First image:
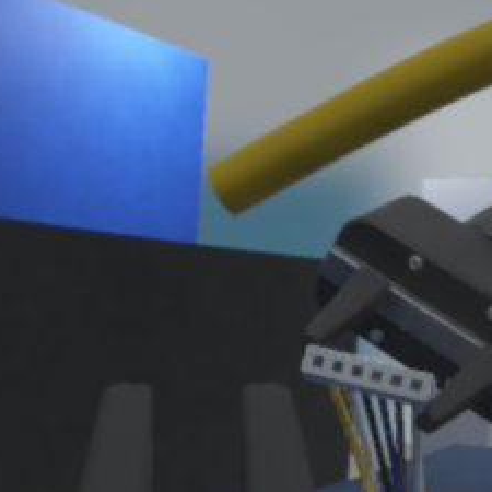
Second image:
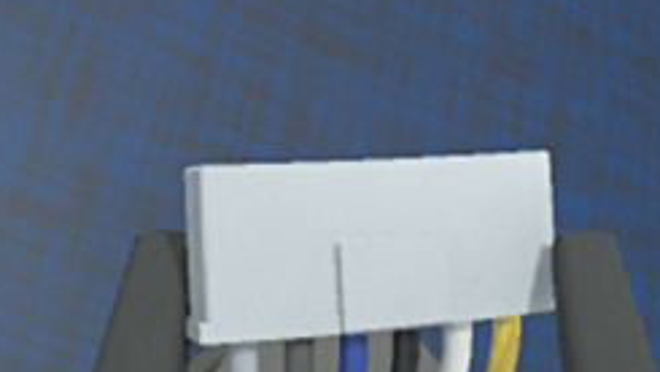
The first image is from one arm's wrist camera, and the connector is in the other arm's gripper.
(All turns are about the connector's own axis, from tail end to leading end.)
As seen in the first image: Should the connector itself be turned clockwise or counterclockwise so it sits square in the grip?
Clockwise
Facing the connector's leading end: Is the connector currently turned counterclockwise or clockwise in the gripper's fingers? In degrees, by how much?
21 degrees counterclockwise
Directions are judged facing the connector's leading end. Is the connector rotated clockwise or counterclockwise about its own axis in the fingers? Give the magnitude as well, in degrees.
21 degrees counterclockwise
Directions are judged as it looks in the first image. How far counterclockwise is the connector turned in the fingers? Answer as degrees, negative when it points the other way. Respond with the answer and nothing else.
21
